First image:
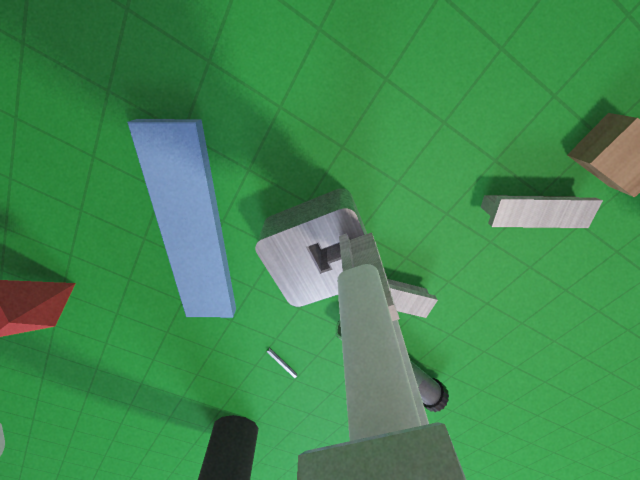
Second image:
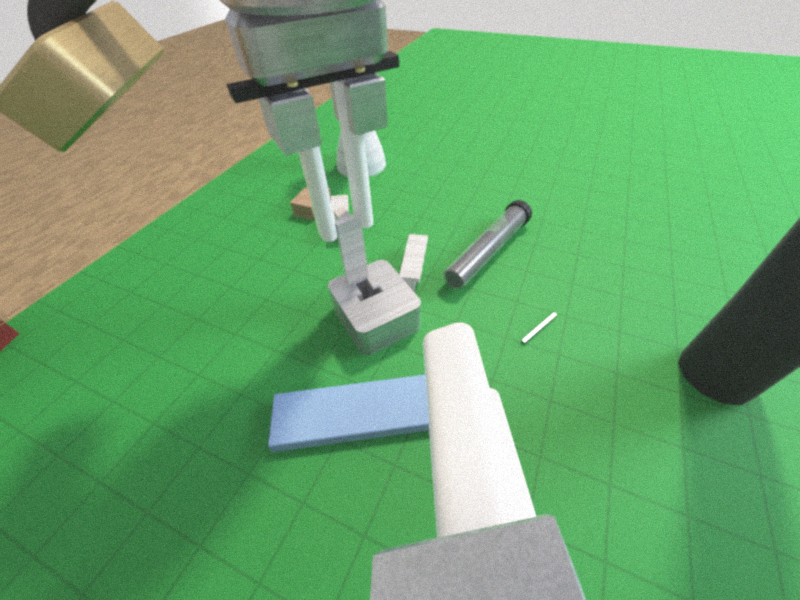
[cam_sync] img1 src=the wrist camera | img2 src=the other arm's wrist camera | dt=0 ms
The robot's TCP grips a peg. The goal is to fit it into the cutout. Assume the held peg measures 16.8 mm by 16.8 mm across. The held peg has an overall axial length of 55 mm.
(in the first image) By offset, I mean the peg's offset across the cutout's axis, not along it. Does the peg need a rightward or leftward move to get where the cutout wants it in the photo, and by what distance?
Leftward, 16.6 mm
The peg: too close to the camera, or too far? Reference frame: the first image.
Too close
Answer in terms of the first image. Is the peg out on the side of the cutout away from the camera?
No
